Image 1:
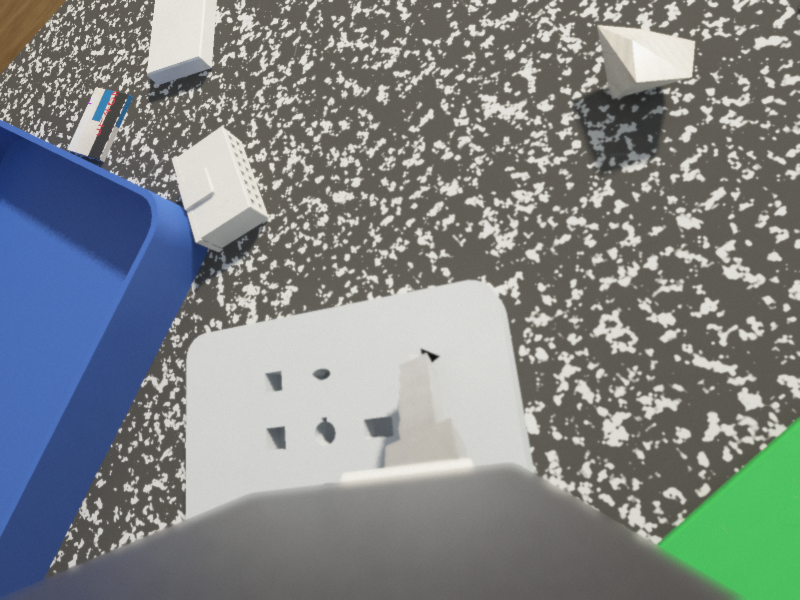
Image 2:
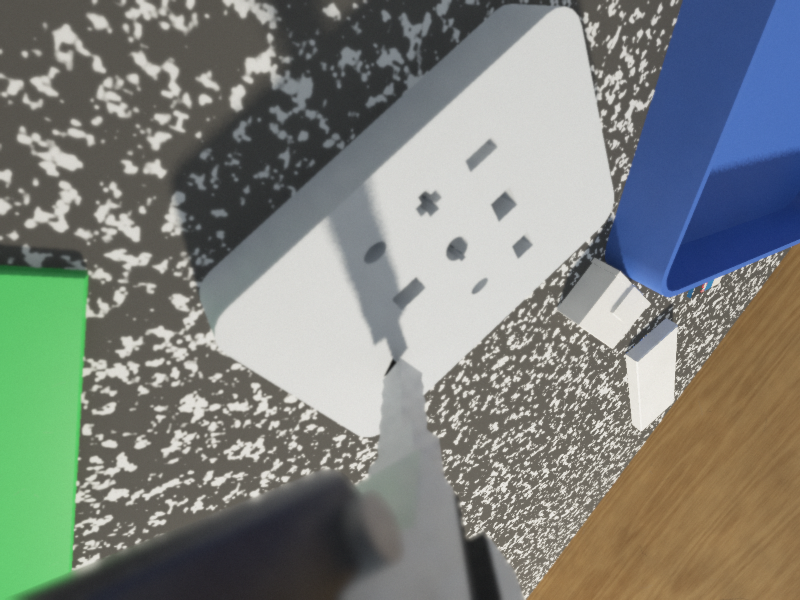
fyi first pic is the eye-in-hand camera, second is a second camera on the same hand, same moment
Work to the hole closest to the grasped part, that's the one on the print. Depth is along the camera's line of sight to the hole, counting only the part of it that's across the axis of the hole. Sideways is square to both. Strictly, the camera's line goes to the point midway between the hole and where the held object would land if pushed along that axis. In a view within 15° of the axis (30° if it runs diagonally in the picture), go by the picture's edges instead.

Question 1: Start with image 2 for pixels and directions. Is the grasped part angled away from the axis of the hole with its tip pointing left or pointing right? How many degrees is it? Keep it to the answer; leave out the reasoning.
right, 16°
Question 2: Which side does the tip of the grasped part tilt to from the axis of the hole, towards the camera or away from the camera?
away
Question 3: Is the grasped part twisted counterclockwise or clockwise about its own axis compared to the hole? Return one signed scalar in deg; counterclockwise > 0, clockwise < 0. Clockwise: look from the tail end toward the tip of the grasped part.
15
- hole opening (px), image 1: [427, 358]
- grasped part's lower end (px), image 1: [417, 358]
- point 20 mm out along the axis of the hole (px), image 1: [402, 350]
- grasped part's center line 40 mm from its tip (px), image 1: [426, 454]
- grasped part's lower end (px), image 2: [402, 364]
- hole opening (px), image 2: [393, 367]
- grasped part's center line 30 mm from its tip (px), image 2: [403, 430]
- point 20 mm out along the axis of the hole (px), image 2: [435, 420]
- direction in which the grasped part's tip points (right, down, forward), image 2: [0.00, -0.29, 0.96]
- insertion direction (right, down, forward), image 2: [-0.50, -0.50, 0.71]
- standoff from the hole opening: 1.2 mm
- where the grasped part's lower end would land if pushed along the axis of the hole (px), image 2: [400, 361]
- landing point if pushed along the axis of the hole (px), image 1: [418, 358]
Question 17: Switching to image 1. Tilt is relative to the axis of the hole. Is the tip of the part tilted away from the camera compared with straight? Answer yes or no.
yes
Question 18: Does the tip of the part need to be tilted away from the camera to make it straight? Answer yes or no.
no
